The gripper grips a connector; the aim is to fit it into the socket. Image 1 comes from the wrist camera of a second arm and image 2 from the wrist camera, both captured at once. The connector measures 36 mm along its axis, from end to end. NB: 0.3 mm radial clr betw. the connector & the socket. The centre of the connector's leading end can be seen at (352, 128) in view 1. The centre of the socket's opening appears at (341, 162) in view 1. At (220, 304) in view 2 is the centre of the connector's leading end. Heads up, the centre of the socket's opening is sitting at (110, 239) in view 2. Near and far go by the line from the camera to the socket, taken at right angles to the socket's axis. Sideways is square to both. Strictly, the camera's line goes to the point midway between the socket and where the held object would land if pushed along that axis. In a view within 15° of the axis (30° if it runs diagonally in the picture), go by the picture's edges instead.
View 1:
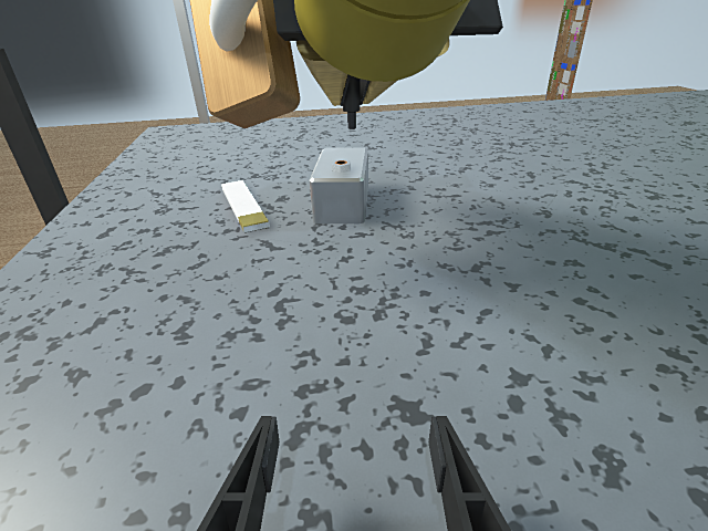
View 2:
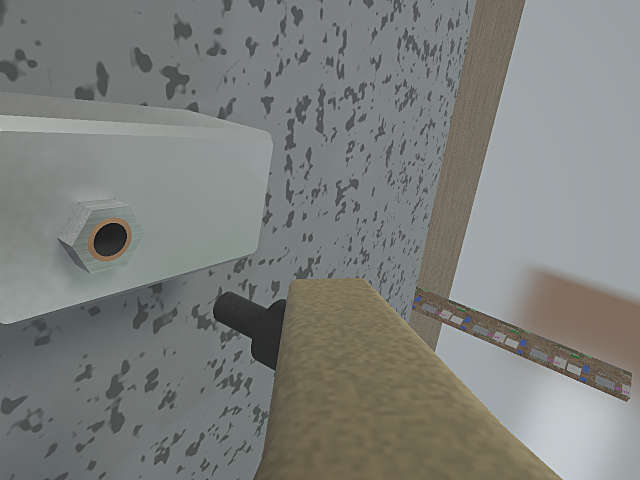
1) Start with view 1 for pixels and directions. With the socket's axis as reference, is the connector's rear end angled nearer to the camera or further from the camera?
Further
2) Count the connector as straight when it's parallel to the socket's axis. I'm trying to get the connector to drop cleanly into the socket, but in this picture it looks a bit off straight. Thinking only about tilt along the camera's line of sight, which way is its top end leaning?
Away from the camera
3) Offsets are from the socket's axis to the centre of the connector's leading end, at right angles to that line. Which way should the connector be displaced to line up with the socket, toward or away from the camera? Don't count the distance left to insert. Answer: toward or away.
toward
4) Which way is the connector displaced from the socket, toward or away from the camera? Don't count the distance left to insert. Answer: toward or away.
away
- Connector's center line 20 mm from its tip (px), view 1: (351, 95)
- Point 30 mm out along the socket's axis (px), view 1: (338, 114)
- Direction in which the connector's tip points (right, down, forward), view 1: [0.02, 0.88, 0.48]
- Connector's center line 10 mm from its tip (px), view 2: (267, 327)
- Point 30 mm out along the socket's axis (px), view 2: (238, 308)
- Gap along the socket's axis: 19 mm
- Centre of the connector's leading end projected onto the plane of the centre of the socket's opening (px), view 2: (151, 266)
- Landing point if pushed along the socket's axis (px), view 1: (353, 158)
